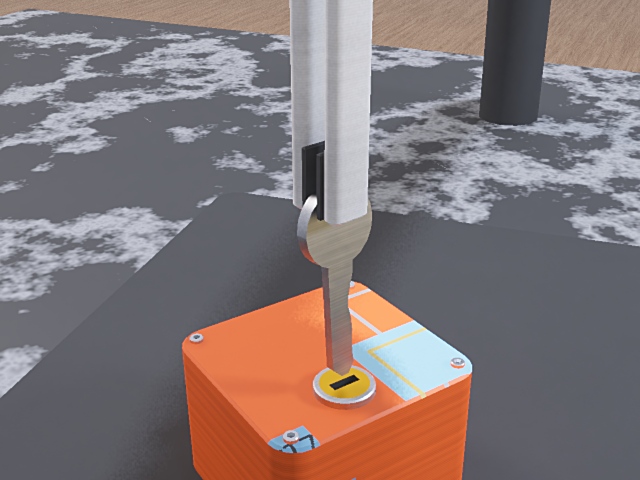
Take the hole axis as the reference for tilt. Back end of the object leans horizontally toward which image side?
Left

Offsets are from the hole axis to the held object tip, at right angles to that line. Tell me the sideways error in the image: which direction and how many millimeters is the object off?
Left, 0.7 mm

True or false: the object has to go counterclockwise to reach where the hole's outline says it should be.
False.

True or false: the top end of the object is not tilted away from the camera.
False

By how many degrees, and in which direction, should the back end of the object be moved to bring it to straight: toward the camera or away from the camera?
4°, toward the camera
